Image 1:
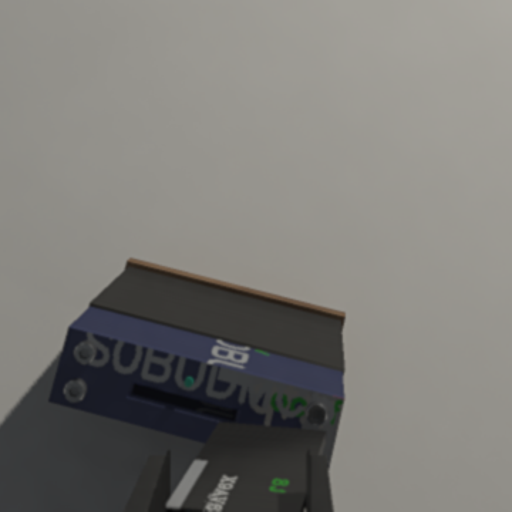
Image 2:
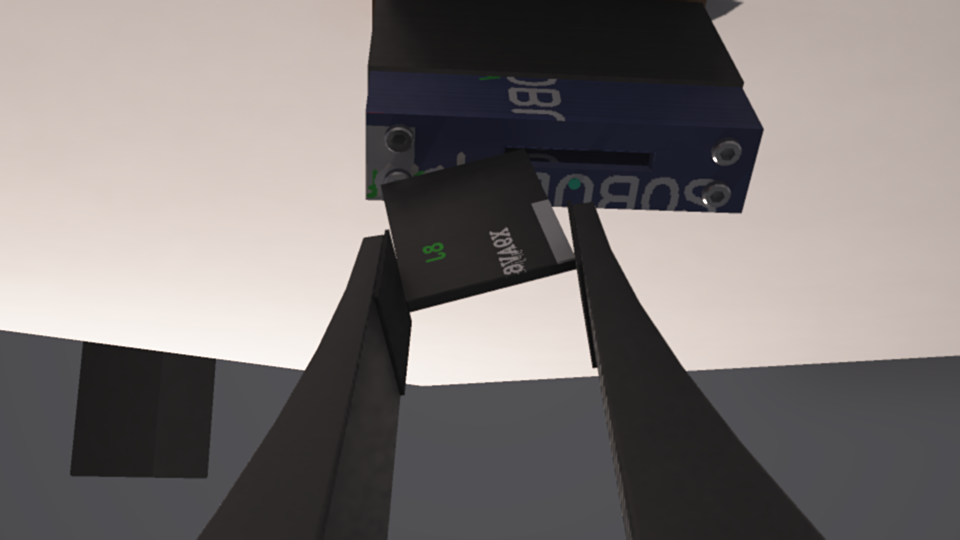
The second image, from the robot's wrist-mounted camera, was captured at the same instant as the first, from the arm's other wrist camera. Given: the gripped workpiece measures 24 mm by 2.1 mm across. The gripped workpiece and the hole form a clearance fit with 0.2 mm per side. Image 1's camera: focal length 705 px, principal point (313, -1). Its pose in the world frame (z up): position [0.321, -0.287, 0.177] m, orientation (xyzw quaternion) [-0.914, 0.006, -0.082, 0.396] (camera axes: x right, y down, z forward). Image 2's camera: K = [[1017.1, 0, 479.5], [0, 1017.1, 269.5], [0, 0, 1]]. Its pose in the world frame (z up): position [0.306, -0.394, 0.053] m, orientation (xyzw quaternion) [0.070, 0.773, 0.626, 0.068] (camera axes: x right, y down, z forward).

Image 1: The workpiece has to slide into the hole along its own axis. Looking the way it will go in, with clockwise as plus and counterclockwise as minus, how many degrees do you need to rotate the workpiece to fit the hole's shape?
+14°
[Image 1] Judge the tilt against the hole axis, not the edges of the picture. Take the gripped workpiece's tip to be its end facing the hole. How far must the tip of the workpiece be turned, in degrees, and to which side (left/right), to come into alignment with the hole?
9 degrees, left
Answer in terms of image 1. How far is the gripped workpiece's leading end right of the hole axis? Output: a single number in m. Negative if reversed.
0.0206
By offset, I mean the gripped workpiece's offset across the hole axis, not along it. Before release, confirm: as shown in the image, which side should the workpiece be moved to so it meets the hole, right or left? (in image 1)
Left
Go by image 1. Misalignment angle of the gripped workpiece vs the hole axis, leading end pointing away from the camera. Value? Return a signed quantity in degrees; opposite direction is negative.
-3
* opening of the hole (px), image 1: (183, 403)
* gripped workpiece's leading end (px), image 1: (272, 431)
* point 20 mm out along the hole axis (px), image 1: (163, 449)
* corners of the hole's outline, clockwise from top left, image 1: (133, 384), (237, 411), (234, 423), (130, 395)
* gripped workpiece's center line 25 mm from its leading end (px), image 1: (241, 496)
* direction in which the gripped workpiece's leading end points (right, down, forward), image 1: [0.17, 0.12, 0.98]
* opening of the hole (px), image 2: (577, 158)
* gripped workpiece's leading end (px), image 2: (453, 171)
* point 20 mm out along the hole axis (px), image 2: (592, 227)
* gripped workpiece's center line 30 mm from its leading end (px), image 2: (489, 277)
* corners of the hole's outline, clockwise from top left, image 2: (505, 149), (651, 155), (648, 168), (504, 162)
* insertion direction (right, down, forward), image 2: [-0.03, -0.60, 0.80]
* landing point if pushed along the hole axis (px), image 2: (453, 159)
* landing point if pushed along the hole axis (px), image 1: (273, 422)
